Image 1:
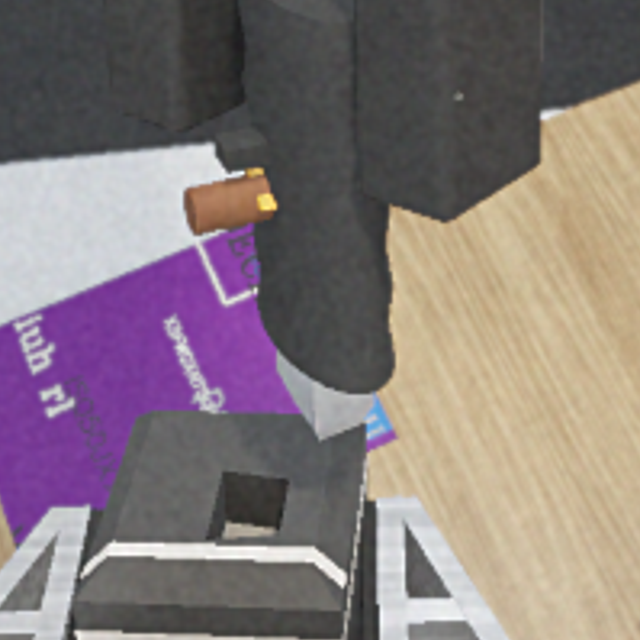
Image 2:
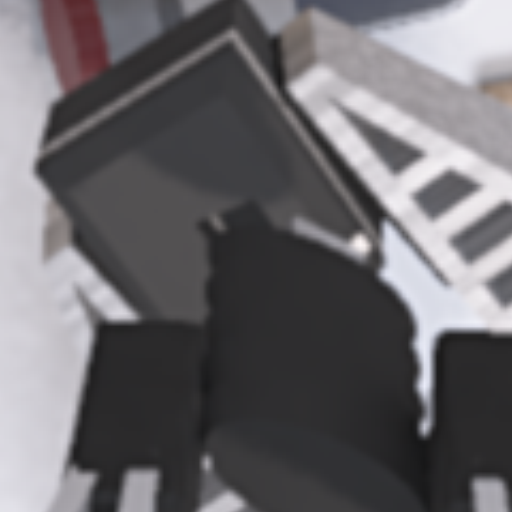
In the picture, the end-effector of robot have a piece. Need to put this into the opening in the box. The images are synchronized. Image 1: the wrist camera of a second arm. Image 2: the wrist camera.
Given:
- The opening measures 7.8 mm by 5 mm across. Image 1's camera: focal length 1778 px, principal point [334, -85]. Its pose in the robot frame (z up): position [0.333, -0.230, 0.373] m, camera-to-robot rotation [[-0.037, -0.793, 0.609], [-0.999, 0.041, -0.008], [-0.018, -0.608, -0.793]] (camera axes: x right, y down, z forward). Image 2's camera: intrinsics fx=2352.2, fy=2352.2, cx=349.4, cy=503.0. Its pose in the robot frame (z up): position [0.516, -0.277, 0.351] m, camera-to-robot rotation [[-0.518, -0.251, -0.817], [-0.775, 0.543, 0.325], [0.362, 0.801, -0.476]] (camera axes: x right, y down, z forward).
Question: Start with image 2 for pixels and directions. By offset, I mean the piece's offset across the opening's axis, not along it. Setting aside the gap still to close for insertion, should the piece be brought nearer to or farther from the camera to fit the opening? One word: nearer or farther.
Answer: farther
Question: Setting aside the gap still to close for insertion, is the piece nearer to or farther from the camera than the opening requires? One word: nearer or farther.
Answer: nearer
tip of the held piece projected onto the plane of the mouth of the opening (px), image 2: [313, 205]
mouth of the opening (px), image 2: [250, 246]
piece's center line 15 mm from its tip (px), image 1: [319, 223]
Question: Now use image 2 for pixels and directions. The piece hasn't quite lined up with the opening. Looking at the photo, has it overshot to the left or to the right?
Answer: It has overshot to the right.
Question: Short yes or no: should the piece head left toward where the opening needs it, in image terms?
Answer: Yes
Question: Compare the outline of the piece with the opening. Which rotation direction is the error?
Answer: Counterclockwise
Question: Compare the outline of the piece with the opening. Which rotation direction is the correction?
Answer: Clockwise
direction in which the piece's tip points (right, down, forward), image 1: [0.04, 0.94, 0.34]
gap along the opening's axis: 7.6 mm
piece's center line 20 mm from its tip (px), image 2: [315, 385]
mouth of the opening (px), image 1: [249, 505]
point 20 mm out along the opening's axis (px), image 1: [234, 254]
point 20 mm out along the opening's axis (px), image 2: [241, 369]
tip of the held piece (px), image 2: [312, 248]
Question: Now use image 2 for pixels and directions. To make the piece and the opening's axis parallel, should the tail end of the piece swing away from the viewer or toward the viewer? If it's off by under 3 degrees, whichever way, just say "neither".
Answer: neither
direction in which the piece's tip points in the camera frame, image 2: [-0.02, -0.54, 0.84]
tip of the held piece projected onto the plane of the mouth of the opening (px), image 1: [332, 505]
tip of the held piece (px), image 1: [328, 413]
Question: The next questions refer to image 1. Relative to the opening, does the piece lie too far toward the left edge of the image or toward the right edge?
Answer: It lies too far toward the right edge.
